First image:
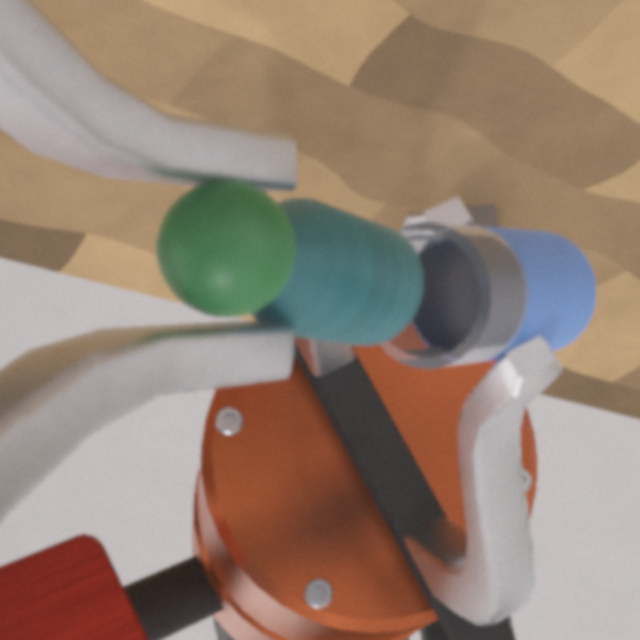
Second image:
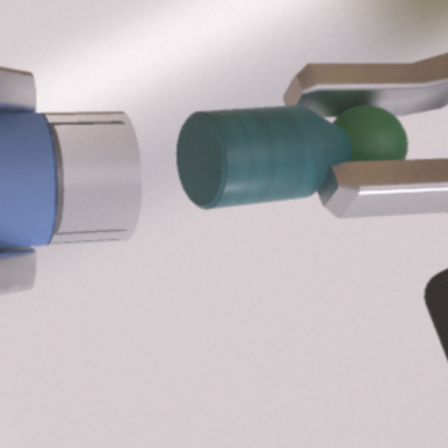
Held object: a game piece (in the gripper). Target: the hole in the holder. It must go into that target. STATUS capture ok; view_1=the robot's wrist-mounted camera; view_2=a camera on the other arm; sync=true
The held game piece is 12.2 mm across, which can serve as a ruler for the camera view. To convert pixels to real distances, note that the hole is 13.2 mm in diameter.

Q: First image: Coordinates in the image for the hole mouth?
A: (424, 295)
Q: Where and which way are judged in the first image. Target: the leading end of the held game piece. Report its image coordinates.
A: (369, 284)
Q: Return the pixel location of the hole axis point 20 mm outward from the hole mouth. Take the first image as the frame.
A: (320, 298)
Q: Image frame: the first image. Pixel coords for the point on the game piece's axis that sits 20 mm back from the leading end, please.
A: (266, 258)
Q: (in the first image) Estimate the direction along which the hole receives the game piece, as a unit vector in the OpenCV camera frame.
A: [0.50, 0.01, 0.87]
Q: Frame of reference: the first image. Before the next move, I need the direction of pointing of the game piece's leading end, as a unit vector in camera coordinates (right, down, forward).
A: [0.41, 0.13, 0.90]
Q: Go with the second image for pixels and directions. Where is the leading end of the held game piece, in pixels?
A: (198, 160)
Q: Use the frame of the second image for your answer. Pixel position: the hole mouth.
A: (121, 176)
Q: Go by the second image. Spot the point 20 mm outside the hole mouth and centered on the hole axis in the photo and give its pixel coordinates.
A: (272, 170)
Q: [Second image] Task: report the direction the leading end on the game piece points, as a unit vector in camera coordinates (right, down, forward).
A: [-0.90, 0.09, -0.42]
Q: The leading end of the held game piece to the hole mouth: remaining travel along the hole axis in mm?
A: 9.9 mm
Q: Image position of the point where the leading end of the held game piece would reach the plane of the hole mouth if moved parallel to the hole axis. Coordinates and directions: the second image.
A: (121, 163)
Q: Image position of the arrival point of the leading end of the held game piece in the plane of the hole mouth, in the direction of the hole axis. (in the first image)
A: (417, 284)
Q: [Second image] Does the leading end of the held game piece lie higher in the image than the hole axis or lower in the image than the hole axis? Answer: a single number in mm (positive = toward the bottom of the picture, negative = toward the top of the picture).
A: -1.5
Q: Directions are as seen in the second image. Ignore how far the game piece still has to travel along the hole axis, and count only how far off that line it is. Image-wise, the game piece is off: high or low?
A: High
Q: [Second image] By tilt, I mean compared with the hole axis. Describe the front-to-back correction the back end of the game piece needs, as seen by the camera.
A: Leaning toward the camera
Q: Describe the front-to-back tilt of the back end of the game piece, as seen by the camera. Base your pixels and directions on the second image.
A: Leaning away from the camera
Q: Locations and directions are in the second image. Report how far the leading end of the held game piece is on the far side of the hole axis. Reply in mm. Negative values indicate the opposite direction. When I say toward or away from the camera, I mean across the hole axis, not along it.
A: -0.1
